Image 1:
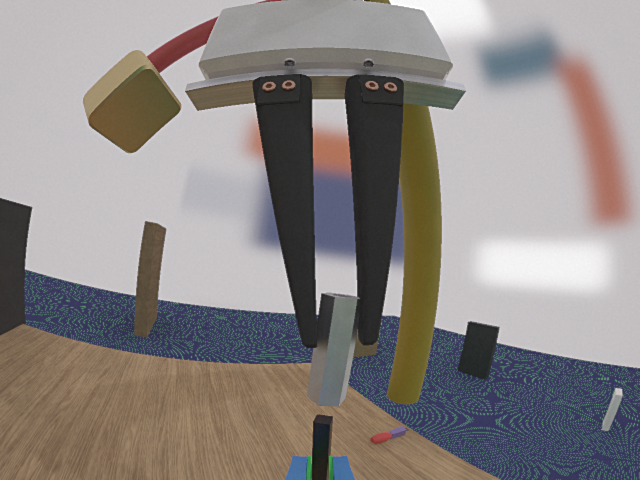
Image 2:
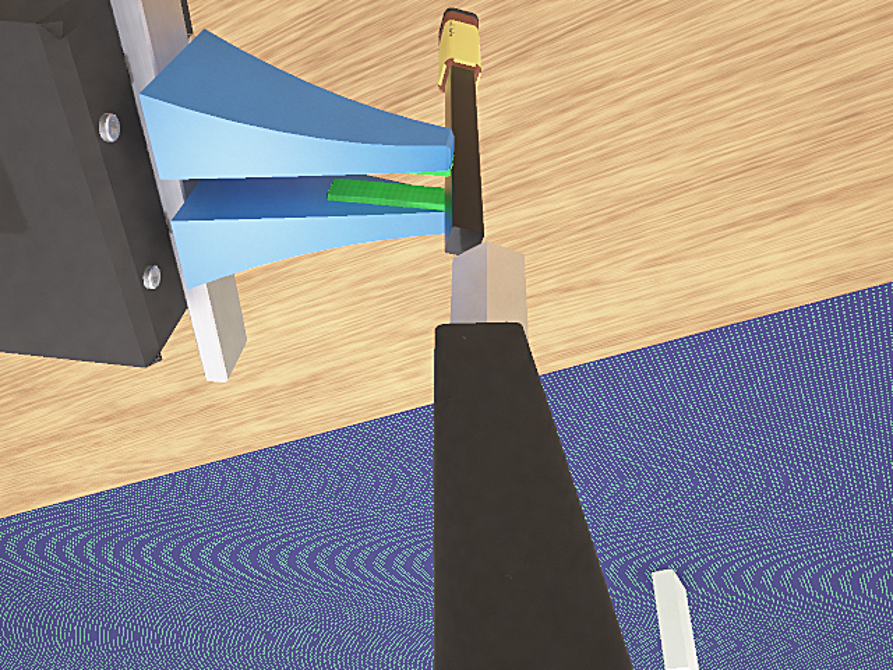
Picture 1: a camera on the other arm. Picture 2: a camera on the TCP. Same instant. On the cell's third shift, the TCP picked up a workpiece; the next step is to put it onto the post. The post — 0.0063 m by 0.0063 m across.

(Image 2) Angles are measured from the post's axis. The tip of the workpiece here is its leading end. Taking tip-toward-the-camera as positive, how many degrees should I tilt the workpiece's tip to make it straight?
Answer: -6 degrees
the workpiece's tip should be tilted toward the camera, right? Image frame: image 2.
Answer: no
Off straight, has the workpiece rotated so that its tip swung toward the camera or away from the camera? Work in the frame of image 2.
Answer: Toward the camera
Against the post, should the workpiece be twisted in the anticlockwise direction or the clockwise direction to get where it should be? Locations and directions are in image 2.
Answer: anticlockwise
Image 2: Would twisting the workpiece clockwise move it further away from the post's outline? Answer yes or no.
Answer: Yes
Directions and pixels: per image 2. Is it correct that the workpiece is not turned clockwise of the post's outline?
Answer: No
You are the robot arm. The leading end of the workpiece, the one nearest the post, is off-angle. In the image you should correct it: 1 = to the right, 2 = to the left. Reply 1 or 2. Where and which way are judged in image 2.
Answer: 2
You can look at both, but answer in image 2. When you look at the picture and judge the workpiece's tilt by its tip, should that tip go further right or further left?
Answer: The tip should go further left.
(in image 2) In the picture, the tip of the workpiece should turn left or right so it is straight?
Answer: left
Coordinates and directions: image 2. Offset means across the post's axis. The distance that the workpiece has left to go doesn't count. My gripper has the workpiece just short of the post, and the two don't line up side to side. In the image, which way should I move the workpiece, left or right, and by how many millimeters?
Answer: Left, 4 mm
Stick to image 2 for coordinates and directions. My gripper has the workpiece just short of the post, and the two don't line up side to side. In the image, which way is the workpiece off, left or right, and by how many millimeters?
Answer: Right, 4 mm
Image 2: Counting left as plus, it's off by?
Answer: -4 mm
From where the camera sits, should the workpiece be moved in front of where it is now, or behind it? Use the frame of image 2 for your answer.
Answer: in front
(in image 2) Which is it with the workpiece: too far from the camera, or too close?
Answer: Too far from the camera, 1 mm.
